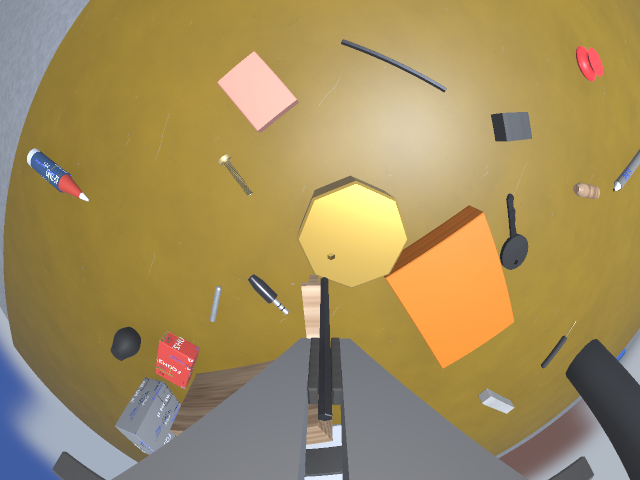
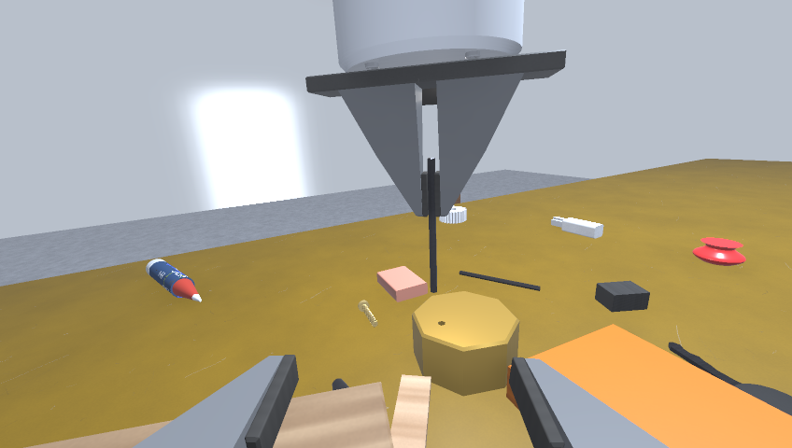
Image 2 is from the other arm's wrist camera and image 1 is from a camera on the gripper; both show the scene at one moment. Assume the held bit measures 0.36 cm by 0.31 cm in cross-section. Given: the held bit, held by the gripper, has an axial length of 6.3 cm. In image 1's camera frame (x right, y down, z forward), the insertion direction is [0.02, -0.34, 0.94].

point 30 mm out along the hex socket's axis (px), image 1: (332, 288)
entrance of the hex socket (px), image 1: (331, 256)

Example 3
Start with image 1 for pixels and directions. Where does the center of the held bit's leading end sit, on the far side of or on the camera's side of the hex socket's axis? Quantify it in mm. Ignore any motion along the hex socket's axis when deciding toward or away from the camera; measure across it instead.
2.5 mm to the far side

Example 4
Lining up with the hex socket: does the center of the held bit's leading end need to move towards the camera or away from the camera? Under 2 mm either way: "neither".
towards
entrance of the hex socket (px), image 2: (441, 323)
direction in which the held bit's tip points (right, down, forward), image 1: [0.01, -0.35, 0.94]
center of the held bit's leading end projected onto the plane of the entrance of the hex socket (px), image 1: (324, 261)
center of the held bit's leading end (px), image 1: (324, 280)
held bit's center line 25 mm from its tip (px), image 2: (432, 242)

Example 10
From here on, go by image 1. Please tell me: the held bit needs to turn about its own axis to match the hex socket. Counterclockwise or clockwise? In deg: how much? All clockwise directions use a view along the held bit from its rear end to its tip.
Unclear from this view: somewhere between 9° clockwise and 26° counterclockwise. I'd look again from closer, or from another side.
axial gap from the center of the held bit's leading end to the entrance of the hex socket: 19.0 mm

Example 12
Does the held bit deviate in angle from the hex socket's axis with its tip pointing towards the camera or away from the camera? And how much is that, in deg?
0°
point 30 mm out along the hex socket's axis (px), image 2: (440, 268)
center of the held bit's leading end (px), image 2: (433, 291)
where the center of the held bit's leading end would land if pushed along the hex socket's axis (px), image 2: (434, 325)
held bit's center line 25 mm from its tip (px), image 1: (324, 316)

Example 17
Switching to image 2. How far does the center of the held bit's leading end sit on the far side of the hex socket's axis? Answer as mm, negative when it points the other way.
-2.3

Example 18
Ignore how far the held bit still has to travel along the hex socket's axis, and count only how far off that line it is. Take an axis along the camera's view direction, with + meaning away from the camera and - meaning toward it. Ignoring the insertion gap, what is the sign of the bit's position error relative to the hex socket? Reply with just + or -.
-
